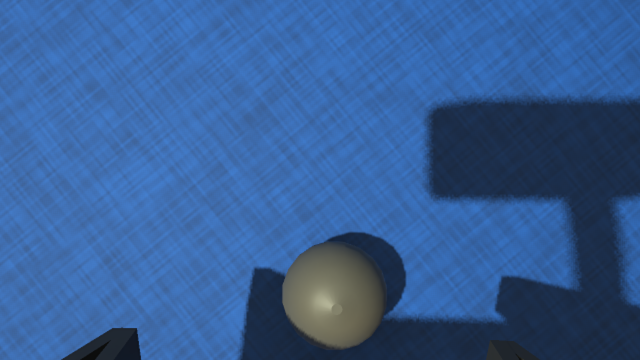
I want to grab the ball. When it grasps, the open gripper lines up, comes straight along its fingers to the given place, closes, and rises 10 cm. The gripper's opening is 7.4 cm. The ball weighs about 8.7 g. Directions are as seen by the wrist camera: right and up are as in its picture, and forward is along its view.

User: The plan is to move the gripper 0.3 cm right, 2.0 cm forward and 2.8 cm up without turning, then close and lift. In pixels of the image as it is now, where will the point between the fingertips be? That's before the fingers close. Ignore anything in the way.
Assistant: (324, 216)

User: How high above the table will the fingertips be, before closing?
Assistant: 2.7 cm

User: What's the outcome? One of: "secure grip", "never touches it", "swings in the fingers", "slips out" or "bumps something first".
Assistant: never touches it

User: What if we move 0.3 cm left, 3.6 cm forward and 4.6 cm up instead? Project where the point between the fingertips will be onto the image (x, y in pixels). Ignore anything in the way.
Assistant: (303, 151)

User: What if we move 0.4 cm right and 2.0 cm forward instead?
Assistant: (328, 323)

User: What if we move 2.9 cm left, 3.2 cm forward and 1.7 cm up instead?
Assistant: (215, 250)
